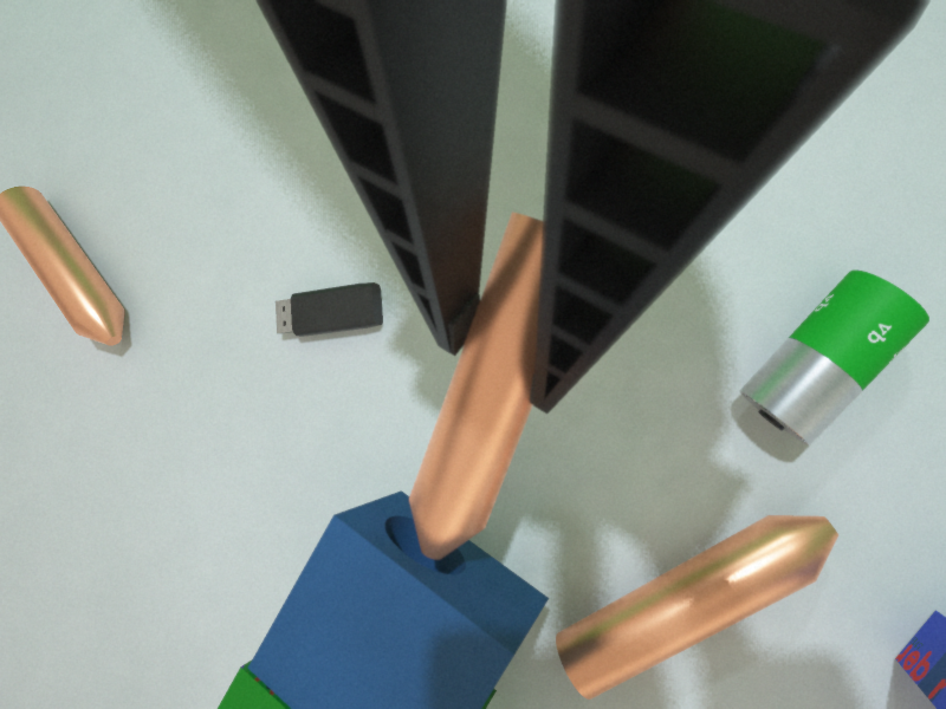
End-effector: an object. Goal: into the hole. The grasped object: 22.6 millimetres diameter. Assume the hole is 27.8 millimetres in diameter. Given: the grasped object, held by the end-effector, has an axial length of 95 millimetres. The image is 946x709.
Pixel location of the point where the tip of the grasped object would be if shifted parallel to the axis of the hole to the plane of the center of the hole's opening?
(425, 563)
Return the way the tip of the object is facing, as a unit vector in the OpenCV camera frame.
[-0.34, 0.92, 0.18]
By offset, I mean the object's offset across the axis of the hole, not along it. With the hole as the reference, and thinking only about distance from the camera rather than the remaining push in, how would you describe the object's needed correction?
Further from the camera
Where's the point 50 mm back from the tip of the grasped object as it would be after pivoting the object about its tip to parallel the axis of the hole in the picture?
(521, 400)
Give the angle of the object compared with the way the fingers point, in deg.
52.1°
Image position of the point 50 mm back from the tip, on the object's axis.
(492, 390)
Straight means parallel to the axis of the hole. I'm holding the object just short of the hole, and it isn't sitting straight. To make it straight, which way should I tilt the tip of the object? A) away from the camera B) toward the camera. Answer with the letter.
B
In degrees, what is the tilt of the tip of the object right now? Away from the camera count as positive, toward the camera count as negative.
+5.3°
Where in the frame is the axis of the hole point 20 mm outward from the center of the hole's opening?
(458, 488)
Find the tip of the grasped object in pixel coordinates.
(432, 552)
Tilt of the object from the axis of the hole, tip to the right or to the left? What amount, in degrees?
Right, 9.2°
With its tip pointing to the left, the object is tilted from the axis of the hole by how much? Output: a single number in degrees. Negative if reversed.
-9.2
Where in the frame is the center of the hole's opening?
(425, 543)
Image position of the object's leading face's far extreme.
(434, 547)
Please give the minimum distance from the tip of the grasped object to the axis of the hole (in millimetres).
12.0 mm
